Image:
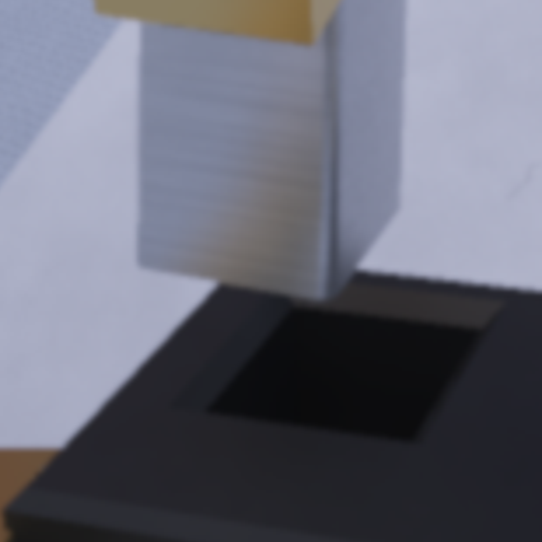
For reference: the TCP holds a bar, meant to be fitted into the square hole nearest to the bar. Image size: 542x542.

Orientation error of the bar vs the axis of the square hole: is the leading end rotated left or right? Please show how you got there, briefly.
Leading end at [274, 233]
10 mm back along its center line: [276, 135]
If it were straight, that would be at [269, 134]
The difference has a component of 7.0 px right
At about 10.5 px/mm, that's 7.0 / 10.5 = 0.7 mm
Its rear end leans asin(0.7 / 10) = 4° that way, so its leading end points left
Answer: left
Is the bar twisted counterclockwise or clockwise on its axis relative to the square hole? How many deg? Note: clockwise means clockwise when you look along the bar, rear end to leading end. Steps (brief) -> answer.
Across its leading end, its midline runs from [180, 217] to [370, 249]
Matched to the square hole, that would run from [181, 215] to [369, 250]
So it's rolled about 2° counterclockwise
Answer: counterclockwise, 2 degrees
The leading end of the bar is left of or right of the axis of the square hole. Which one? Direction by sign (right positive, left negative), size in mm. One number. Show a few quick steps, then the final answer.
Leading end at [274, 233], square hole at [345, 351]
Gap along the axis ≈ 10.9 mm
Pushed straight in, it lands at [279, 339]
Its miss has a component of 65.8 px left
Scale that way ≈ 10.42 px/mm
Offset = 65.8 / 10.42 = 6.3 mm
Answer: -6.3
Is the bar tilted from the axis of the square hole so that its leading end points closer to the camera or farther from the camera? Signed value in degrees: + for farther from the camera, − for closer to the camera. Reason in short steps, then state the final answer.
If it were straight, the bar would be seen about 64° from end-on
It's seen about 63° from end-on
Its rear end leans 64 - 63 = 1° closer to the camera, so its leading end points farther from the camera
Answer: 1
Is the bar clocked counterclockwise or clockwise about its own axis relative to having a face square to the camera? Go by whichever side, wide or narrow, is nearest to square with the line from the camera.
clockwise
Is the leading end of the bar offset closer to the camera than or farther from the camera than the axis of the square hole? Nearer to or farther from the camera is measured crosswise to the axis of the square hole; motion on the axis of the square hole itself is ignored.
farther
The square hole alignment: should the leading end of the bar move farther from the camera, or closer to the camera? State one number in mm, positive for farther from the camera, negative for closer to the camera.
-3.8
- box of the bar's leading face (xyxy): [130, 173, 404, 302]
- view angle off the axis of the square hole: 60 degrees
